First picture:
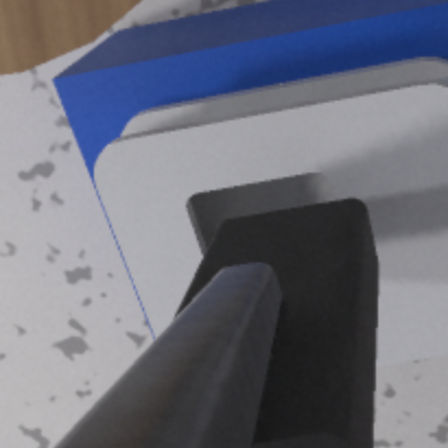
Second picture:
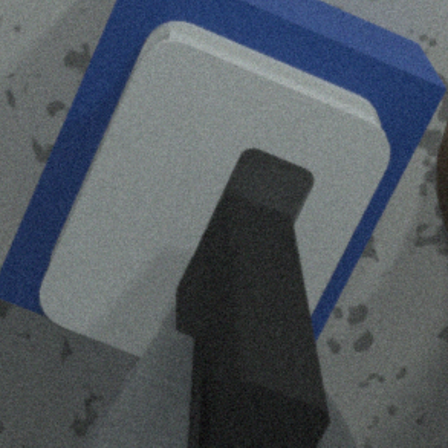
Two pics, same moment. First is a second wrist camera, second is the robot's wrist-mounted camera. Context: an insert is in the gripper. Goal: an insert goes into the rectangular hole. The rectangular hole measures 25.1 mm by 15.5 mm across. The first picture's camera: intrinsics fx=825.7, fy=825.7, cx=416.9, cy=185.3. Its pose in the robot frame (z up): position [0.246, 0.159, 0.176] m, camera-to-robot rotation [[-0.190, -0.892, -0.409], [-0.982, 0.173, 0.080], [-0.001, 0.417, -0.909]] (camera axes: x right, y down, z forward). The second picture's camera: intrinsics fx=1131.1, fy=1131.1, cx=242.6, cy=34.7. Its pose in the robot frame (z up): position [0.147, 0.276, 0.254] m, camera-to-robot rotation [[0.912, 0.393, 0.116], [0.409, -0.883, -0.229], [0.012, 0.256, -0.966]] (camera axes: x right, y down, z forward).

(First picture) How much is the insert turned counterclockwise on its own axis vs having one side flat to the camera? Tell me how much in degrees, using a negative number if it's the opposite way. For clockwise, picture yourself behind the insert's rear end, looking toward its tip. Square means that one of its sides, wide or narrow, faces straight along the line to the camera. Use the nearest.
25

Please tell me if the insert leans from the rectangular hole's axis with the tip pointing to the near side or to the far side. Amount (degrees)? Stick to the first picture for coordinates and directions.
far side, 4°

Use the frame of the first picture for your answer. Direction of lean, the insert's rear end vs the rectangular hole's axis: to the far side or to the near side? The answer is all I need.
near side
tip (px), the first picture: (299, 249)
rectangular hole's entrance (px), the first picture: (266, 223)
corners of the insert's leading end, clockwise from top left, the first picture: (213, 221), (364, 195), (382, 277), (236, 301)
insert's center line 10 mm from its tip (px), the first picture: (292, 278)
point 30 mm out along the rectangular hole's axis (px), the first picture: (230, 324)
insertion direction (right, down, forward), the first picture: [0.00, -0.42, 0.91]
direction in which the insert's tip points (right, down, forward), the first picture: [-0.03, -0.36, 0.93]
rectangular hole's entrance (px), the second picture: (255, 214)
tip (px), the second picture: (234, 257)
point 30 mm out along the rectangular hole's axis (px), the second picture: (259, 287)
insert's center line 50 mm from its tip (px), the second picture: (247, 428)
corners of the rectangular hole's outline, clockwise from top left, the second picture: (245, 143), (319, 174), (265, 283), (193, 253)
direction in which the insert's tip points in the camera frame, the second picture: [-0.05, -0.31, 0.95]
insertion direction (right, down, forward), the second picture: [-0.01, -0.26, 0.97]
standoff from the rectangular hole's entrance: 8.2 mm
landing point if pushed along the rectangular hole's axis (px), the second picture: (234, 238)
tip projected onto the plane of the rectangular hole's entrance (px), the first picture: (305, 226)

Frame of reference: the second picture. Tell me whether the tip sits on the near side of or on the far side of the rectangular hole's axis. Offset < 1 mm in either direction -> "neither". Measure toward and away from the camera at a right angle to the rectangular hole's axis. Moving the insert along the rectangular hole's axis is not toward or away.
far side
